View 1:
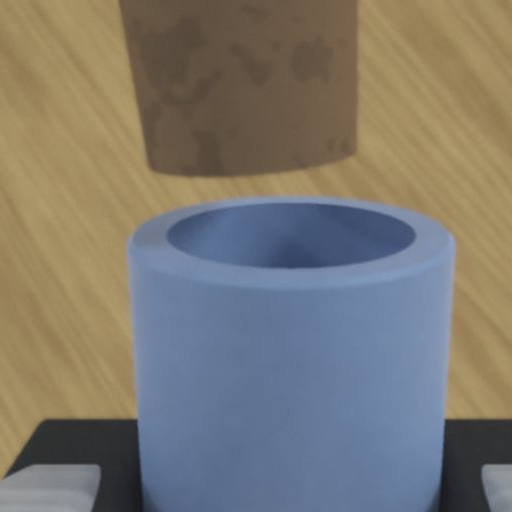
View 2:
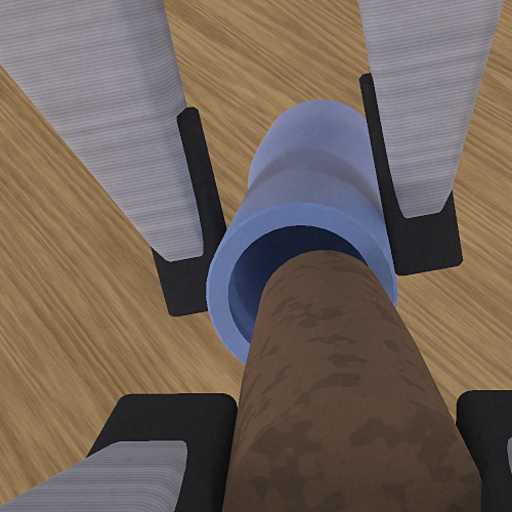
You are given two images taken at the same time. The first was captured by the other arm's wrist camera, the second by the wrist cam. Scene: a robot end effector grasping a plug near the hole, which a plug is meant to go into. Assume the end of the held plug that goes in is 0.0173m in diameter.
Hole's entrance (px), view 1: [291, 231]
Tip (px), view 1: [253, 156]
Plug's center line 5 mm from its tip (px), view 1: [247, 85]
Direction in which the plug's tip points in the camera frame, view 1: [0.07, 0.95, 0.30]
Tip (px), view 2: [323, 311]
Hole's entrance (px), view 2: [301, 296]
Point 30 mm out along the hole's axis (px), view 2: [286, 405]
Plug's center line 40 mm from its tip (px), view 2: [351, 496]
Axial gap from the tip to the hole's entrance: 5 mm
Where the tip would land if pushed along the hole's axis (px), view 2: [324, 296]
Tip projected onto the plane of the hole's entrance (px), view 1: [254, 229]
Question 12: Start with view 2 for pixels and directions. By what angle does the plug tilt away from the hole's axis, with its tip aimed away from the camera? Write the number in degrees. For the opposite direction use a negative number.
1
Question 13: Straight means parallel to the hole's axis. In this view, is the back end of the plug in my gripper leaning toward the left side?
No
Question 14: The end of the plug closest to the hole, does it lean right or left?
It leans left.
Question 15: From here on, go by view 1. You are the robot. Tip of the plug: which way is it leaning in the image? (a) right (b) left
a
